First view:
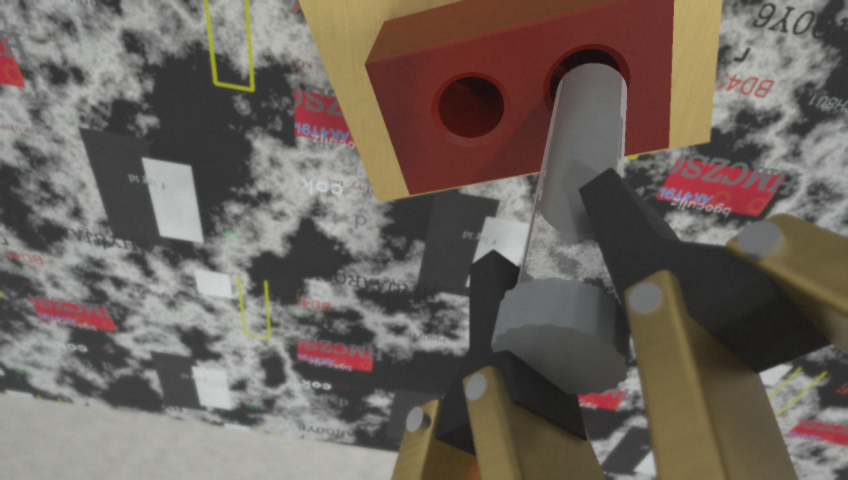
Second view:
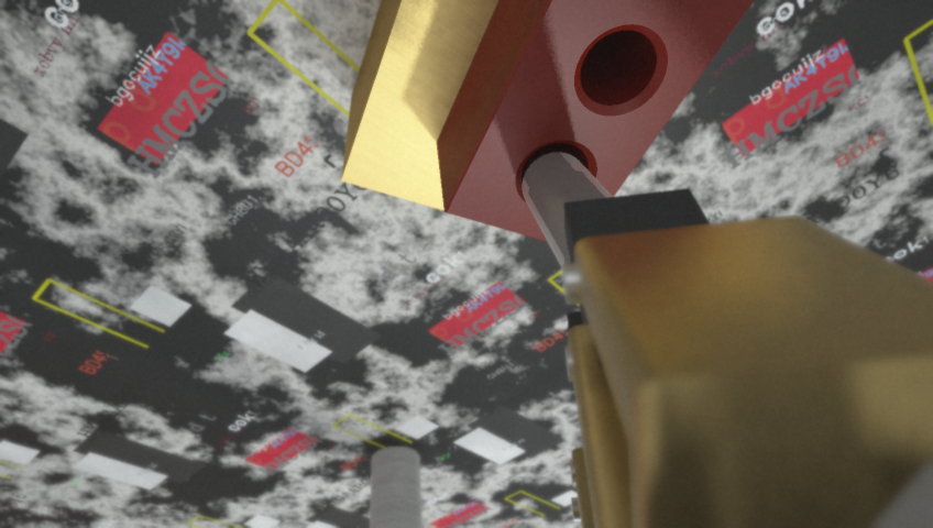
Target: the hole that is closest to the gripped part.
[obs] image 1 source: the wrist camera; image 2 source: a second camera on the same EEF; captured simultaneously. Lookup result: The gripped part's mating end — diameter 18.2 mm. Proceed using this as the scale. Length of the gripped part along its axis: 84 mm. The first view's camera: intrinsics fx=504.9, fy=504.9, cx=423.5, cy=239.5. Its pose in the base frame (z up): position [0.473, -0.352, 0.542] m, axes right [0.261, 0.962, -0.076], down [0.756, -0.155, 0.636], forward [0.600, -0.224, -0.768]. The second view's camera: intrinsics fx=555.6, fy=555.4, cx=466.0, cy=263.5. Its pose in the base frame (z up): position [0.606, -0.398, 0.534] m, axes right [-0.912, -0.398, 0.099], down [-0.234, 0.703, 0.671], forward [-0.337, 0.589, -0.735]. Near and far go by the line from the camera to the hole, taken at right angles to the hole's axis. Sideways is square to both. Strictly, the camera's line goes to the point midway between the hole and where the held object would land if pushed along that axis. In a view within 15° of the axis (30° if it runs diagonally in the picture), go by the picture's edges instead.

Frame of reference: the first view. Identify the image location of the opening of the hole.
(585, 86)

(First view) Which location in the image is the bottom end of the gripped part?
(591, 92)

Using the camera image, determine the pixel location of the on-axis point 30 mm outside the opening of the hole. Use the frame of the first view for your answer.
(608, 139)

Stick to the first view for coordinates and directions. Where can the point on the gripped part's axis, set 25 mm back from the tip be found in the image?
(584, 148)

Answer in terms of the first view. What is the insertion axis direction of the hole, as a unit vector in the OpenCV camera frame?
[0.08, -0.64, 0.77]

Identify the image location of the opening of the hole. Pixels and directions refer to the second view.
(556, 176)

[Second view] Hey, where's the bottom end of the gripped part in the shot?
(553, 183)

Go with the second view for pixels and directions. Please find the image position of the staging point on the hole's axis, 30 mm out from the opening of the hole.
(583, 245)

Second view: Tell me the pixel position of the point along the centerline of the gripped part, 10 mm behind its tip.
(562, 195)

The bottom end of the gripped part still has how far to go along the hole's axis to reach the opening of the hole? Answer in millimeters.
2.3 mm

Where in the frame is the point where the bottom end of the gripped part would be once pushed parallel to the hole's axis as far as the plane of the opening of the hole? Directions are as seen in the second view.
(551, 178)

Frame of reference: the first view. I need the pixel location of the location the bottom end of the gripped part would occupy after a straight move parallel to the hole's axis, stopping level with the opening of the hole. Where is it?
(589, 88)

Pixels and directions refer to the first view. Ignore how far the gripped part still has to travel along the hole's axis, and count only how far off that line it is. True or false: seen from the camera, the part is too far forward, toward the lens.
False

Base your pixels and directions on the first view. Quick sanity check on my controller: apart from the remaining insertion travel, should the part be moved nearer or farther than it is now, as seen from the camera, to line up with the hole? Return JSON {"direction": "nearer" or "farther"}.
{"direction": "nearer"}

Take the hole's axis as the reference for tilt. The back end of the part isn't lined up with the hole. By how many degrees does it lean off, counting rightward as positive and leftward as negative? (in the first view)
-15°

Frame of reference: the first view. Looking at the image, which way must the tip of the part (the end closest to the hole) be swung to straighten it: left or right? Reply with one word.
left

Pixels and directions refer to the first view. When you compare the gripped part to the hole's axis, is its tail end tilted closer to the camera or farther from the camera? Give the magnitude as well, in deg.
2° farther
